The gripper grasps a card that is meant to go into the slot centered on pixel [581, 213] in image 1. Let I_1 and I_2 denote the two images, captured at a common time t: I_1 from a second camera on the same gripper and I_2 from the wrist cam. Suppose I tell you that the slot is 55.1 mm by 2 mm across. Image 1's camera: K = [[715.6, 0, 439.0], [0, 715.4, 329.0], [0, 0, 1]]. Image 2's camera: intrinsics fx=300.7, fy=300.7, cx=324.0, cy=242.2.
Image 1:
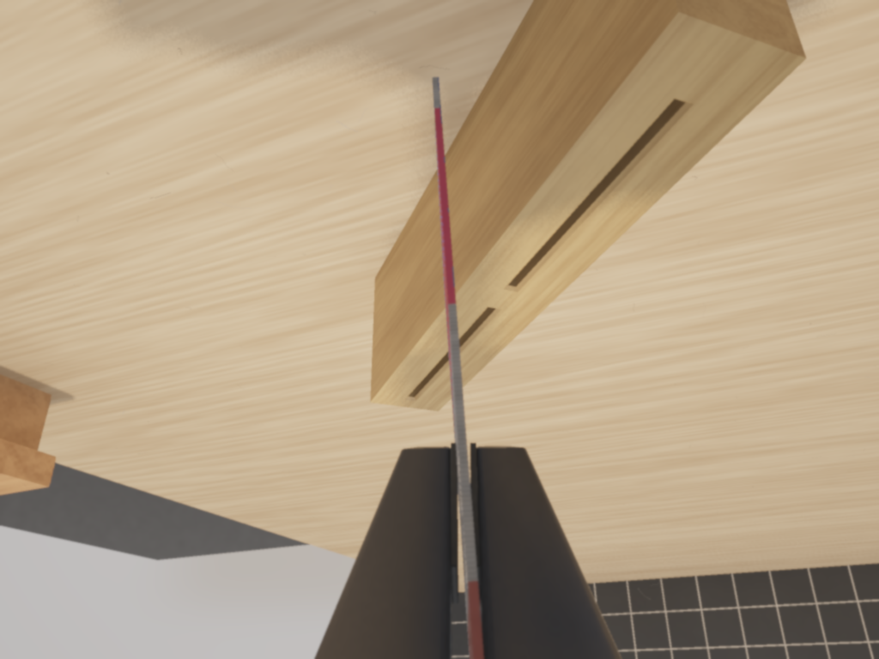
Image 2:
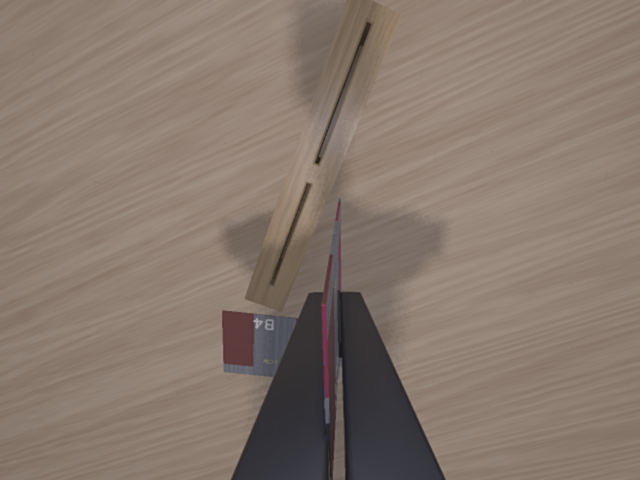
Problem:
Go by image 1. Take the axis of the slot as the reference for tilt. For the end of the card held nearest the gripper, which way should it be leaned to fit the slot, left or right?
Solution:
left
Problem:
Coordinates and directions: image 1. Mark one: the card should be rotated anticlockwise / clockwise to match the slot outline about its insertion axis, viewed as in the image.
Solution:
clockwise
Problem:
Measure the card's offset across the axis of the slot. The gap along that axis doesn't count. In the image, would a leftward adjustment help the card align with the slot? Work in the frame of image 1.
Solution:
No
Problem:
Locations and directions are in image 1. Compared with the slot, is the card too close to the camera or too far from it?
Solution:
Too close
